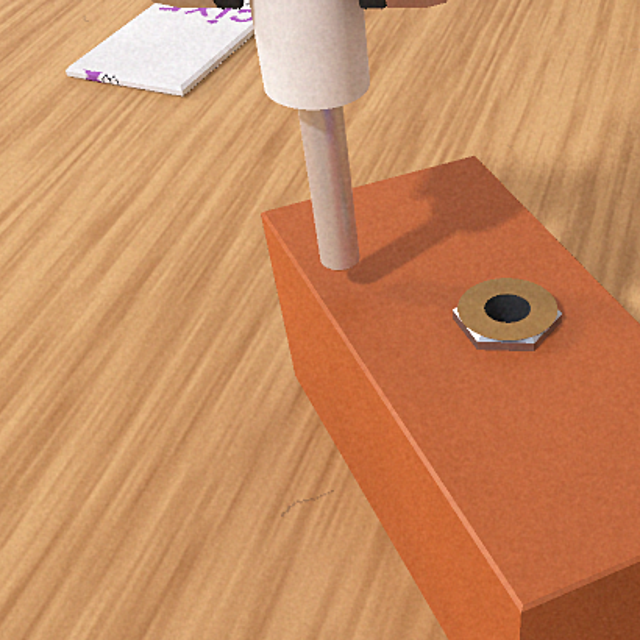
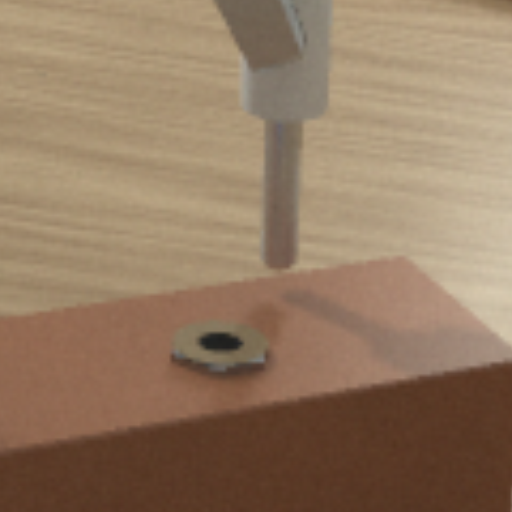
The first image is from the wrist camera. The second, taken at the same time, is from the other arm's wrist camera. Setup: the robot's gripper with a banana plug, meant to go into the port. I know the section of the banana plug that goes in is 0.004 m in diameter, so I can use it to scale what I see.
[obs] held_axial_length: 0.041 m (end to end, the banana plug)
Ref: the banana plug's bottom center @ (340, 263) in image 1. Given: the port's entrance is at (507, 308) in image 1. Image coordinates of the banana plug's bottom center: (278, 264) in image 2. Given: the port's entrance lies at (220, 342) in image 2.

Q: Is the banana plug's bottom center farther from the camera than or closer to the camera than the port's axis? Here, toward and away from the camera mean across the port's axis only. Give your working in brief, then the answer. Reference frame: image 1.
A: Image 1: bottom at (340, 263), port at (507, 308)
Image 2: bottom at (278, 264), port at (220, 342)
Let g be the gap along the axis, d the offset away from image 1's camera, and s the offset to the right in image 1
s ≈ -16.6 mm
In image 1 it looks 4.2 mm out along the axis: 0.8 g + 0.59 d + 0.07 s = 4.2
In image 2 it looks 6.0 mm across the axis (right is positive): 1.0 d + 0.06 s = 6.0
Solving: g = 1.5 mm, d = 7.0 mm
Answer: farther
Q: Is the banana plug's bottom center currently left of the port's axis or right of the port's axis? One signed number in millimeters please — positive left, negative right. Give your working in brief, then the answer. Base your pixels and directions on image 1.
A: Bottom at (340, 263), port at (507, 308)
Gap along the axis ≈ 1.3 mm
Pushed straight in, it lands at (342, 274)
Its miss has a component of 162.6 px left
Scale that way ≈ 9.82 px/mm
Offset = 162.6 / 9.82 = 16.6 mm
Answer: 16.6
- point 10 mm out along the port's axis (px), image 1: (509, 217)
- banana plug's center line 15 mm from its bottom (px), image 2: (283, 132)
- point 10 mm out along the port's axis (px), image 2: (223, 252)
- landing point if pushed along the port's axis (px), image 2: (278, 276)
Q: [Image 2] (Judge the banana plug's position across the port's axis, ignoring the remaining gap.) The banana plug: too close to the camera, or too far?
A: Too far
